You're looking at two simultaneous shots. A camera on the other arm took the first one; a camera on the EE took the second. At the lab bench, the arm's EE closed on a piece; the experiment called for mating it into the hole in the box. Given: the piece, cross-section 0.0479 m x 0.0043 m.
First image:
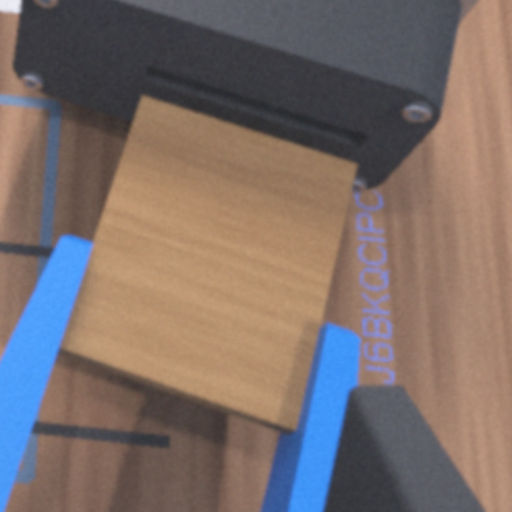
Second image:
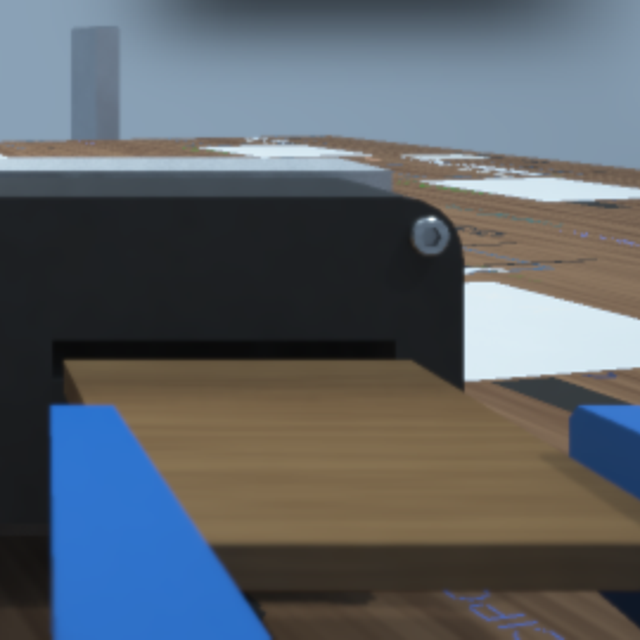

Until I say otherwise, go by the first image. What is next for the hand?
It's lined up and straight, so guide it straight in.
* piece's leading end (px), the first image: (246, 133)
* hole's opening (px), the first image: (253, 106)
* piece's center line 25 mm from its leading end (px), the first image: (218, 232)
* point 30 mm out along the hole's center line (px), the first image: (220, 224)
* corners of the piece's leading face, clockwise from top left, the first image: (142, 94), (357, 163), (350, 172), (139, 104)
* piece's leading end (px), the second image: (237, 376)
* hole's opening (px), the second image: (224, 360)
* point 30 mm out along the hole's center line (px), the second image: (291, 426)
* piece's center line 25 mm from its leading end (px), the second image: (296, 434)
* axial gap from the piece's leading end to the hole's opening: 6.9 mm
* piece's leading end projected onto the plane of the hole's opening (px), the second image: (224, 363)
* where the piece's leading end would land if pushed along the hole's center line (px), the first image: (253, 107)
